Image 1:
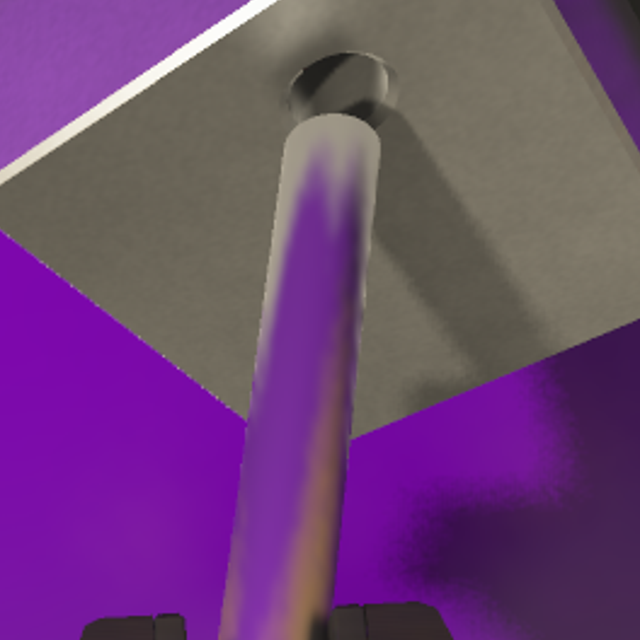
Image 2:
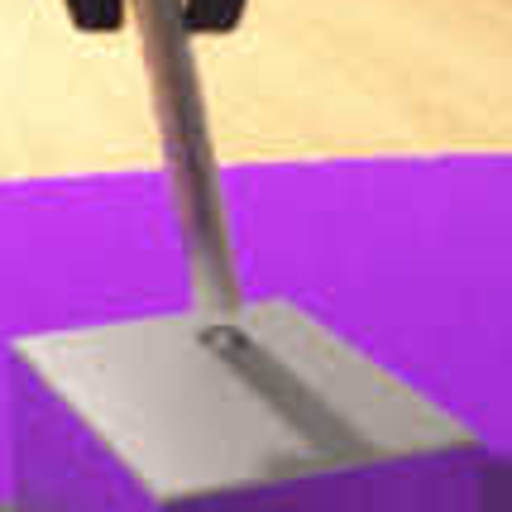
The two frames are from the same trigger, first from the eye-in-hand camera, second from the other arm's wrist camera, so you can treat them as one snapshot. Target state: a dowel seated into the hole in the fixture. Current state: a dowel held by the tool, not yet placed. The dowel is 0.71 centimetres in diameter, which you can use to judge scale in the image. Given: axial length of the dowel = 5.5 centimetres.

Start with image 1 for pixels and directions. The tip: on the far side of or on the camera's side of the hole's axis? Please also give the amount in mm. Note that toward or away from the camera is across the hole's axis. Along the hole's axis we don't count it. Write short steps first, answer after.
Image 1: tip at (331, 150), hole at (338, 101)
Image 2: tip at (219, 308), hole at (225, 336)
Let g be the gap along the axis, d the offset away from image 1's camera, and s the offset to the right in image 1
s ≈ -1.0 mm
In image 1 it looks 3.2 mm out along the axis: 0.72 g + 0.7 d = 3.2
In image 2 it looks 3.8 mm out along the axis: 0.93 g - 0.36 d + 0.02 s = 3.8
Solving: g = 4.2 mm, d = 0.2 mm
So: 0.2 mm to the far side
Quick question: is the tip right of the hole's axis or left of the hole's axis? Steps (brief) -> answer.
Tip at (331, 150), hole at (338, 101)
Gap along the axis ≈ 4.2 mm
Pushed straight in, it lands at (326, 106)
Its miss has a component of 13.5 px left
Scale that way ≈ 13.9 px/mm
Offset = 13.5 / 13.9 = 1.0 mm
So: Left
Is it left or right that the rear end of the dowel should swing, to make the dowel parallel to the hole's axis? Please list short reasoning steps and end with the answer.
Tip at (331, 150)
30 mm back along its center line: (289, 501)
If it were straight, that would be at (379, 503)
The difference has a component of 87.5 px left
At about 15.37 px/mm, that's 87.5 / 15.37 = 5.7 mm
Its rear end leans asin(5.7 / 30) = 11° that way, so its tip points right
So: Right
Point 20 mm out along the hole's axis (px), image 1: (369, 321)
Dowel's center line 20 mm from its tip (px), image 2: (192, 171)
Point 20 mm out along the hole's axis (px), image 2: (227, 200)
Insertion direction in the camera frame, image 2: [0.01, 0.87, 0.50]
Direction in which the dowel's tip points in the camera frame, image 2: [0.20, 0.87, 0.45]
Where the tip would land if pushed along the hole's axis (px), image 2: (218, 336)
